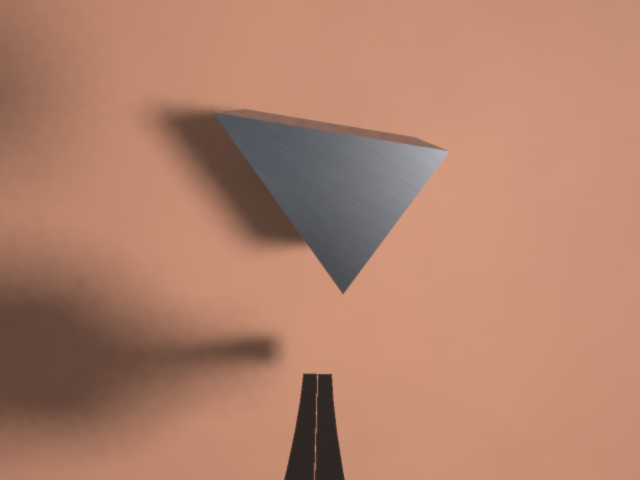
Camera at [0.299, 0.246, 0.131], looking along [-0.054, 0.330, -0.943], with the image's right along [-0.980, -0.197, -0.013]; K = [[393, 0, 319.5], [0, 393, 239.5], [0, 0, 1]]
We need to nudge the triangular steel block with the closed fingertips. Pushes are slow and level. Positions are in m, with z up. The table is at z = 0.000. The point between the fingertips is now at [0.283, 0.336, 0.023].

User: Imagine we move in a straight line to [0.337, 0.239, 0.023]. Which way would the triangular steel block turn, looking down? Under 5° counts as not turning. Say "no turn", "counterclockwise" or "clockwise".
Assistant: no turn

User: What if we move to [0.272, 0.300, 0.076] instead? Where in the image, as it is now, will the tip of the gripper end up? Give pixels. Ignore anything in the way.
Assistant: [410, 441]
